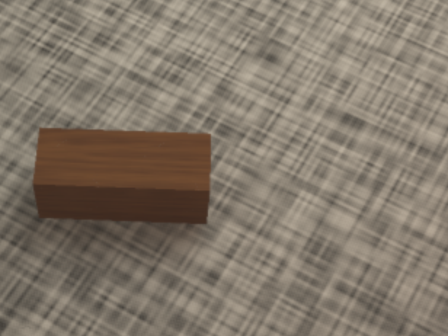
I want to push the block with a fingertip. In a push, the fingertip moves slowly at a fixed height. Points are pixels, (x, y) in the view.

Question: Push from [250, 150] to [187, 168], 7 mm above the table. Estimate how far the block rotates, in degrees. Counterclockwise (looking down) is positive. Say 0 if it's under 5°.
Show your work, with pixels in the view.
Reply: In the view, it goes mostly left.
The center of mass is at [123, 176]. Projected to the push's height, it's at [124, 188].
The push's line passes through the center of mass.
Pushing left, through the center of mass, slides it with almost no turn.
Answer: 0
